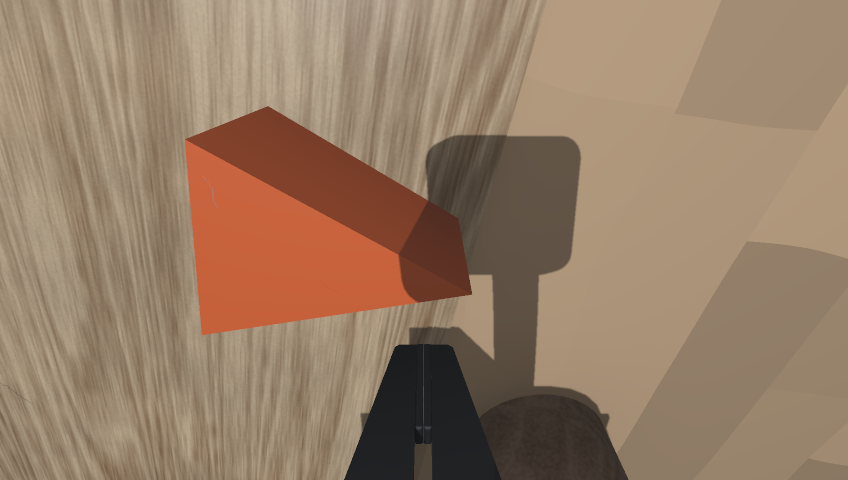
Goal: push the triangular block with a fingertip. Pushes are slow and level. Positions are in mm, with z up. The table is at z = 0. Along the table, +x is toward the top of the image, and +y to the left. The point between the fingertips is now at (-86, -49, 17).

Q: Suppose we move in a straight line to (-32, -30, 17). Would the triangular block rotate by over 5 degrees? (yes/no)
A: yes
